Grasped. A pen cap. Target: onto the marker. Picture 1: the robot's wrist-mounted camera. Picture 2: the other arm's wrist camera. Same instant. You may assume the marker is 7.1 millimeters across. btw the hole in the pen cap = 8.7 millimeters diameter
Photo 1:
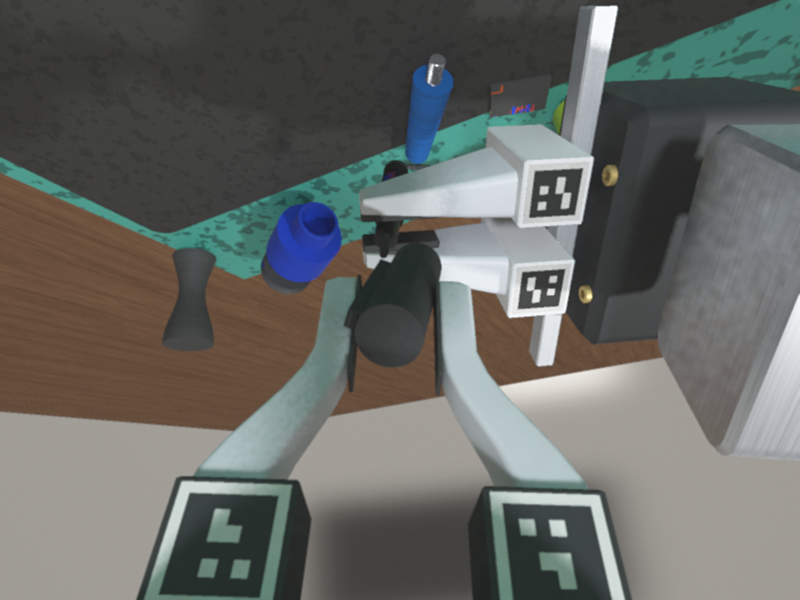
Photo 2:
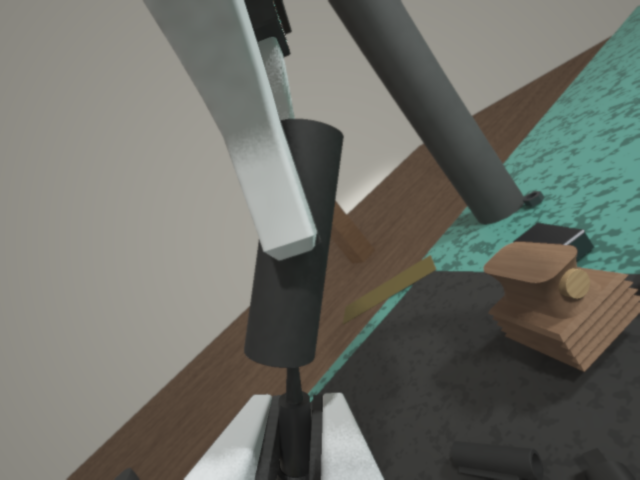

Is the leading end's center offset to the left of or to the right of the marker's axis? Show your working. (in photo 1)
Leading end at (417, 266), marker at (383, 254)
Gap along the axis ≈ 4.3 mm
Pushed straight on, it lands at (417, 258)
Its miss has a component of 34.0 px to the right
Scale that way ≈ 3.95 px/mm
Offset = 34.0 / 3.95 = 8.6 mm
=> right

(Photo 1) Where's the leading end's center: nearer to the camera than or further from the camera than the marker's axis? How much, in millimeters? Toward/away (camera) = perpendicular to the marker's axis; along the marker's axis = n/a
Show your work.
Photo 1: leading end at (417, 266), marker at (383, 254)
Photo 2: leading end at (279, 354), marker at (292, 355)
Let g be the gap along the axis, d the offset away from photo 1's camera, and s the offset to the right in photo 1
s ≈ 8.6 mm
In photo 1 it looks 1.6 mm out along the axis: 0.45 g + 0.89 d - 0.07 s = 1.6
In photo 2 it looks 0.3 mm out along the axis: 0.9 g + 0.09 d - 0.42 s = 0.3
Solving: g = 4.3 mm, d = 0.3 mm
=> 0.3 mm further

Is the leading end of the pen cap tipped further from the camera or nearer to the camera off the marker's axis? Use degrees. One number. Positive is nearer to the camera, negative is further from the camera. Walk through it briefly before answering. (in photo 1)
If it were straight, the pen cap would be seen about 28° from end-on
It's seen about 20° from end-on
Its back end leans 28 - 20 = 8° nearer to the camera, so its leading end points further from the camera
=> -8

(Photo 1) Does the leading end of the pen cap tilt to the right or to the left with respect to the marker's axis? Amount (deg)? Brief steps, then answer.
Leading end at (417, 266)
30 mm back along its center line: (397, 316)
If it were straight, that would be at (415, 338)
The difference has a component of 20.5 px to the left
At about 5.19 px/mm, that's 20.5 / 5.19 = 3.9 mm
Its back end leans asin(3.9 / 30) = 7° that way, so its leading end points to the right
=> 7° right
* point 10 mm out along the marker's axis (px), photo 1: (380, 273)
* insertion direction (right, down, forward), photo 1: [0.04, -0.53, 0.85]
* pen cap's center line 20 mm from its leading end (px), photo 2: (294, 240)
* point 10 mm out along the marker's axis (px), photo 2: (290, 306)
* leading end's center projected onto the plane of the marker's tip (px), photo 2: (280, 377)

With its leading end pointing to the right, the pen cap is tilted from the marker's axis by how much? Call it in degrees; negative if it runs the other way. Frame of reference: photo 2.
-10

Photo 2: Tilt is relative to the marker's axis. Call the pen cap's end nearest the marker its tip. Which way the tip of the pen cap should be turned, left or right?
It should be turned to the right.

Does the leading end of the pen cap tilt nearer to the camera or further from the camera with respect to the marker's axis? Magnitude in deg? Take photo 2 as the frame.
5° nearer

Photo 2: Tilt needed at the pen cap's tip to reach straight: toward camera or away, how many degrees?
Away, 5°
